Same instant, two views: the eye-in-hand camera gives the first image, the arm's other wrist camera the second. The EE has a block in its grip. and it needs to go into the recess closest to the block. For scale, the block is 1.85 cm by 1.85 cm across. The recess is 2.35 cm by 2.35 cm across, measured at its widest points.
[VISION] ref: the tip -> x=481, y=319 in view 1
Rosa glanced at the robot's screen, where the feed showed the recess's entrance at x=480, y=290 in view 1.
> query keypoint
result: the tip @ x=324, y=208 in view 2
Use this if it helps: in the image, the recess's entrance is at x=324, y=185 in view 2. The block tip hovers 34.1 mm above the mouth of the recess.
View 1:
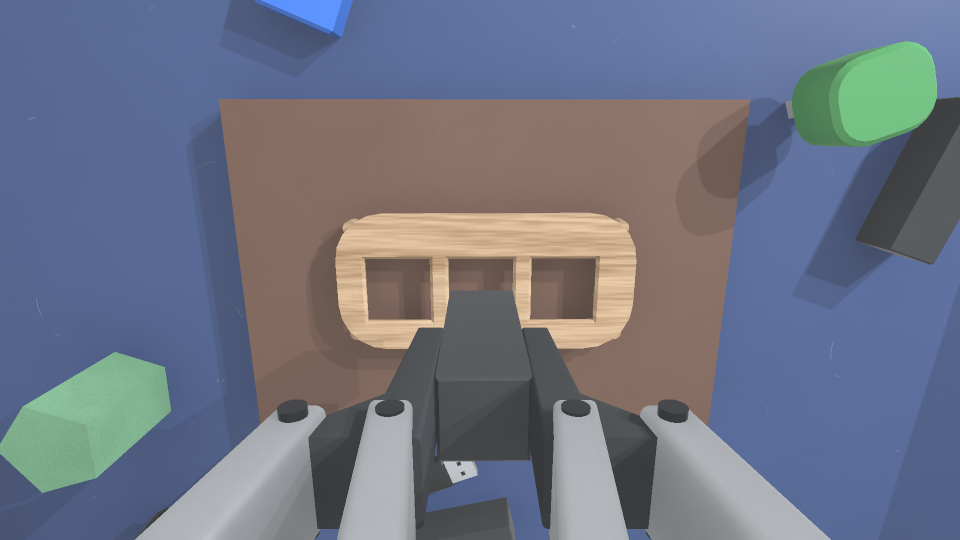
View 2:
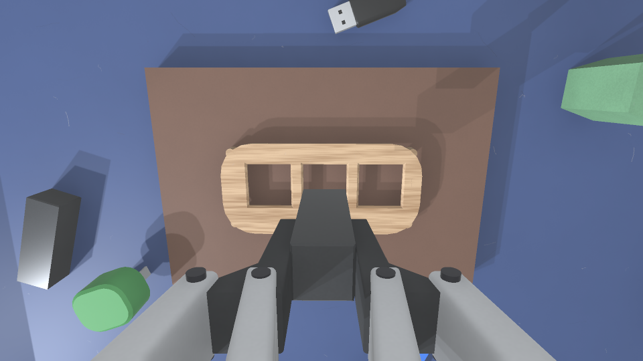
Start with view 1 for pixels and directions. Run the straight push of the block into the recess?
Yes. It's lined up and straight, so push it straight in.
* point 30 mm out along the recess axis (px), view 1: x=481, y=318
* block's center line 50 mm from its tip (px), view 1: x=483, y=402
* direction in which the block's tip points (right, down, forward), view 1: [-0.01, -0.26, 0.96]
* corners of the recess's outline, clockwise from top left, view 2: x=302, y=164, x=346, y=164, x=346, y=206, x=303, y=206
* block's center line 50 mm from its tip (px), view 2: x=323, y=261
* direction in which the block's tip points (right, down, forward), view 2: [0.01, -0.26, 0.97]
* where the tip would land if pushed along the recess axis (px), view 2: x=324, y=188
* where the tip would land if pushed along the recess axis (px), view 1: x=480, y=287
